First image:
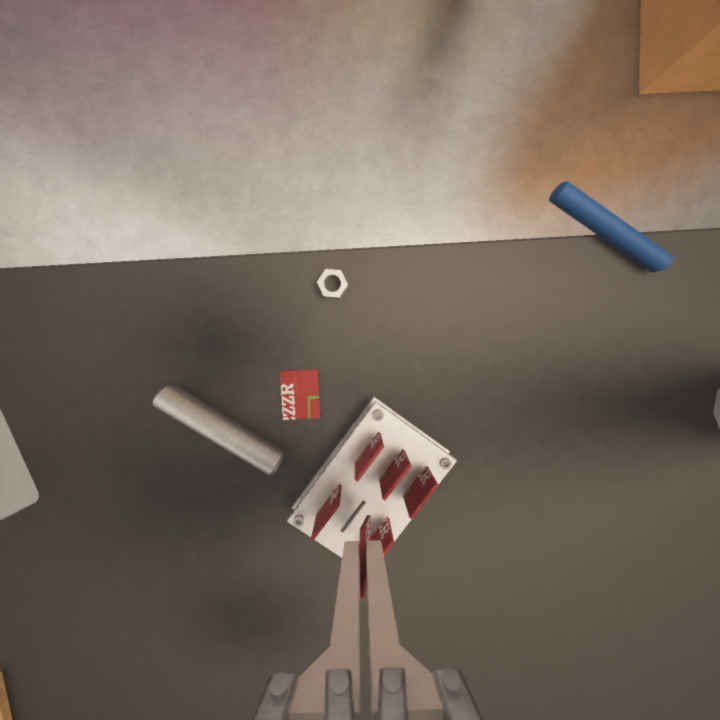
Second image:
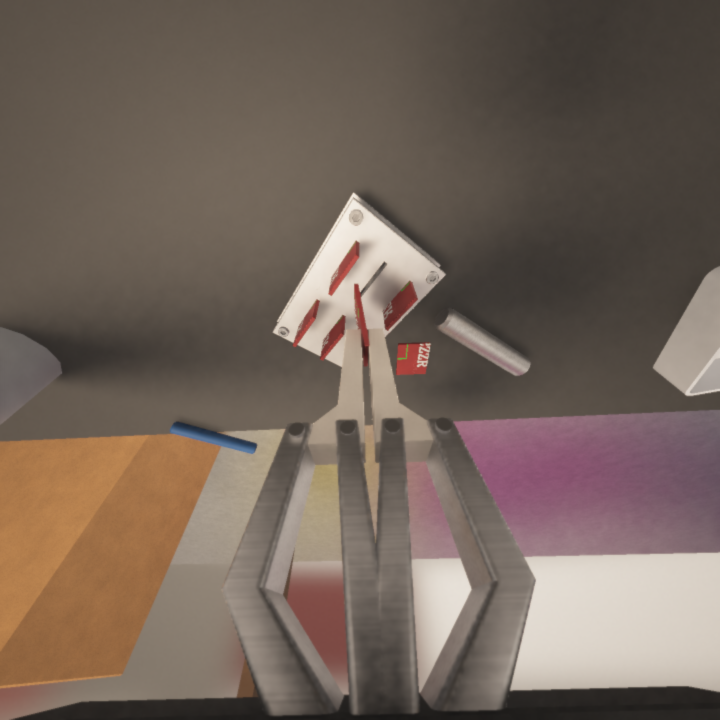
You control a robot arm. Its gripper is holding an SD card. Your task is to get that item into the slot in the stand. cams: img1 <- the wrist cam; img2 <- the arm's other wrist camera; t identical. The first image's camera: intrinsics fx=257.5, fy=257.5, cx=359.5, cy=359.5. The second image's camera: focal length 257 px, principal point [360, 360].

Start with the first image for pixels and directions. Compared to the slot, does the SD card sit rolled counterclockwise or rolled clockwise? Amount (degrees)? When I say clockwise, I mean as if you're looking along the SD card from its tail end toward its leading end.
counterclockwise, 37°
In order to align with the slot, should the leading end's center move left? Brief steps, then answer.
Leading end at [368, 540], slot at [353, 516]
Gap along the axis ≈ 19.9 mm
Pushed straight in, it lands at [367, 515]
Its miss has a component of 14.1 px right
Scale that way ≈ 1.62 px/mm
Offset = 14.1 / 1.62 = 8.7 mm
So: yes
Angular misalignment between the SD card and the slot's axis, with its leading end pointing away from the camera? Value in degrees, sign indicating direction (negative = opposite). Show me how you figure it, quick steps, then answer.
If it were straight, the SD card would be seen about 40° from end-on
It's seen about 15° from end-on
Its tail end leans 40 - 15 = 25° toward the camera, so its leading end points away from the camera
So: 25
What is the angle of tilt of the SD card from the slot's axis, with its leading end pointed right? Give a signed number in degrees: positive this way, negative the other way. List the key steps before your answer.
Leading end at [368, 540]
30 mm back along its center line: [362, 560]
If it were straight, that would be at [372, 595]
The difference has a component of 9.2 px left
At about 2.34 px/mm, that's 9.2 / 2.34 = 3.9 mm
Its tail end leans asin(3.9 / 30) = 7° that way, so its leading end points right
So: 7
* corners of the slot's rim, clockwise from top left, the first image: [363, 500], [366, 502], [343, 533], [339, 530]
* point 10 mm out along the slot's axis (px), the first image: [352, 528]
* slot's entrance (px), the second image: [372, 280]
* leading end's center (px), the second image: [356, 298]
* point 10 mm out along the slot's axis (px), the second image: [372, 288]
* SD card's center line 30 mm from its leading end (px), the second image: [365, 353]
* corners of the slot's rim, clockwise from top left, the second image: [384, 261], [387, 263], [361, 297], [357, 295]
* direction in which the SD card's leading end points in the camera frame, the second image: [-0.15, -0.91, 0.38]
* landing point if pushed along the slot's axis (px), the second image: [356, 281]
